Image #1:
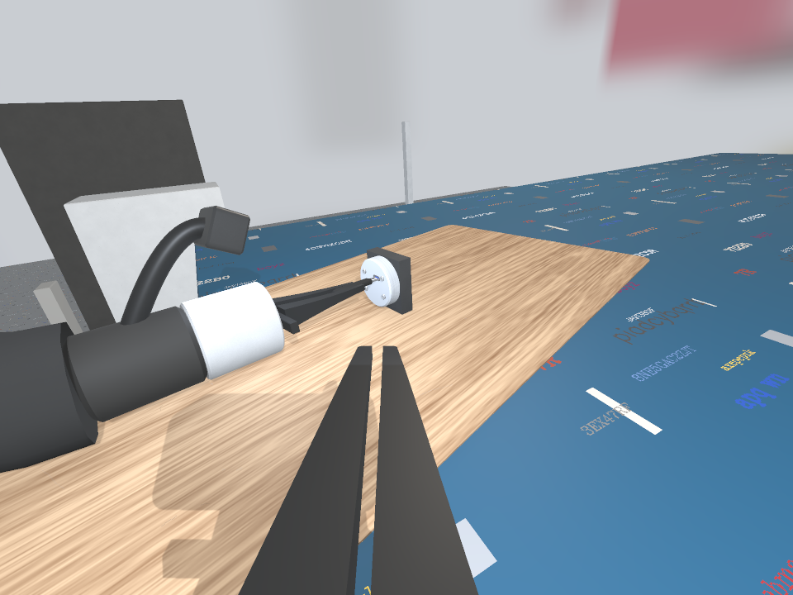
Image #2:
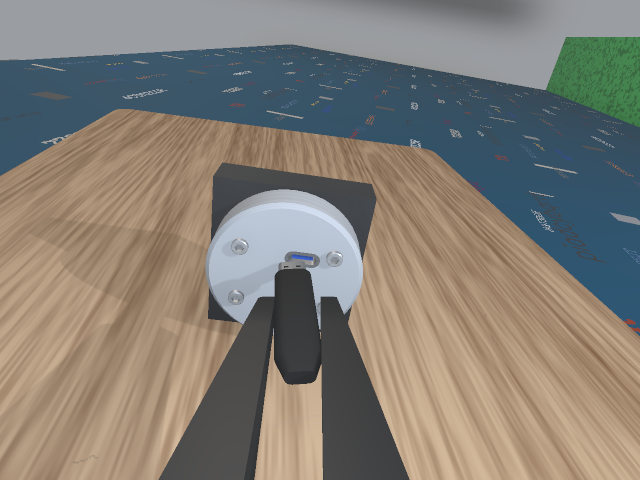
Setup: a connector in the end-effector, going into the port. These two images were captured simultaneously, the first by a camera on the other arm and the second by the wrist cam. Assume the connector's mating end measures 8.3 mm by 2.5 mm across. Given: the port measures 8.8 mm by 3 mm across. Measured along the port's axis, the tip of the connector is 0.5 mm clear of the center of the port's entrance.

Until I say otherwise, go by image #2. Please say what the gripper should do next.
Swing the connector's rear end 5° left and 2° away from the camera, pivoting on its leading end. Twist it 9° clockwise, as seen from its rear end. Move the connector 3.0 mm right and 1.8 mm toward the camera. Then push it straight in.
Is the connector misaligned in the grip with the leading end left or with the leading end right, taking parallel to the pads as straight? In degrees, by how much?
5° left
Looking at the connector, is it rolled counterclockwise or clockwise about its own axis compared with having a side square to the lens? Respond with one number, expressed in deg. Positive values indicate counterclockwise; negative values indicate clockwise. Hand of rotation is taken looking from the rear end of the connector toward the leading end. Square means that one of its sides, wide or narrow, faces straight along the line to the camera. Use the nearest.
-2
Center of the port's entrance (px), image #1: (376, 277)
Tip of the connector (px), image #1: (374, 279)
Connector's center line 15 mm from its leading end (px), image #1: (362, 283)
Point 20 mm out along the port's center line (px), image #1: (359, 284)
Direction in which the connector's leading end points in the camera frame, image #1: [0.71, -0.29, 0.64]
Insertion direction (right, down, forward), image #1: [0.77, -0.31, 0.56]
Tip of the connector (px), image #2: (291, 264)
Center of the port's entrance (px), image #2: (302, 259)
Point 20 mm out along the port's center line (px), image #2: (299, 297)
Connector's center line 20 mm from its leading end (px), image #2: (294, 301)
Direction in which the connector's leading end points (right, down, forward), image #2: [-0.10, -0.43, 0.90]
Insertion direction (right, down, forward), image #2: [-0.01, -0.46, 0.89]
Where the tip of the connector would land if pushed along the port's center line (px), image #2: (292, 263)
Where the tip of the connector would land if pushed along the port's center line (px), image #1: (374, 279)
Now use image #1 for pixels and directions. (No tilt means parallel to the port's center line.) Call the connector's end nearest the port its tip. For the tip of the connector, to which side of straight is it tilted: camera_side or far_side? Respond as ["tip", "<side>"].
["tip", "far_side"]
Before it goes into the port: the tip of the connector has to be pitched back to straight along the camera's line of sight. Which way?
Toward the lens
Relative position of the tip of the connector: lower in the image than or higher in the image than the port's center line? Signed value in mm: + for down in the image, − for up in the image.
0.5
